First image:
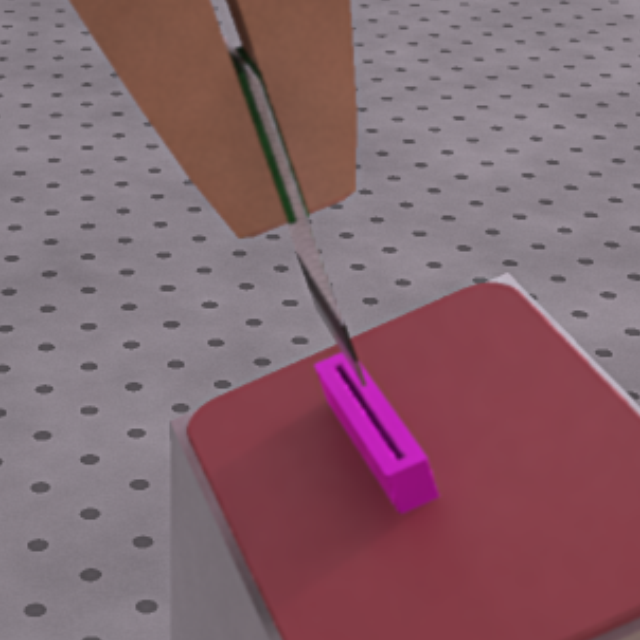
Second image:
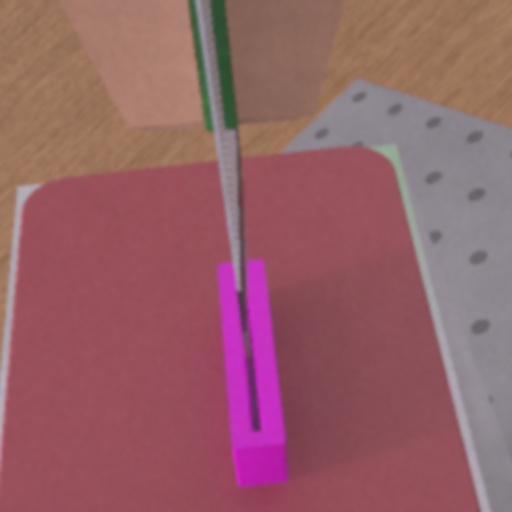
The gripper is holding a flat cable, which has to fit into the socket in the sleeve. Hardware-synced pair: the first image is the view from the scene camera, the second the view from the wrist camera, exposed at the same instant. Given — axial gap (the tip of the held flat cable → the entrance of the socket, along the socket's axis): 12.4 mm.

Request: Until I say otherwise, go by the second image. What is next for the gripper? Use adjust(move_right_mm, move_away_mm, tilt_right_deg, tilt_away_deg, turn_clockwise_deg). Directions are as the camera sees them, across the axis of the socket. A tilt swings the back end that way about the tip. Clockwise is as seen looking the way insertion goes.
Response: adjust(-0.7, -0.1, 1, 5, -3)
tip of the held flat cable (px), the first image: (339, 344)
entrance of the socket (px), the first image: (367, 408)
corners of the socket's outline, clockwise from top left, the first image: (334, 366), (340, 363), (403, 455), (396, 458)
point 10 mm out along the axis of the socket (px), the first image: (348, 355)
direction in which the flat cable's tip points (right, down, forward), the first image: [0.34, 0.83, 0.44]
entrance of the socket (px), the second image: (248, 347)
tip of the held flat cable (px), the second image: (245, 266)
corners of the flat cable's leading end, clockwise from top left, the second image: (240, 189), (244, 188), (250, 353), (245, 353)
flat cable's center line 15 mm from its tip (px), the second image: (231, 156)
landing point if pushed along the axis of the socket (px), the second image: (254, 345)
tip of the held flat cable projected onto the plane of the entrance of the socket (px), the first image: (363, 411)

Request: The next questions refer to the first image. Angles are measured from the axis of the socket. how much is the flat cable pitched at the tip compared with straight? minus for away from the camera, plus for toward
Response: +5°

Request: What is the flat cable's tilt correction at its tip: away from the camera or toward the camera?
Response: The tip needs 5° away from the camera.
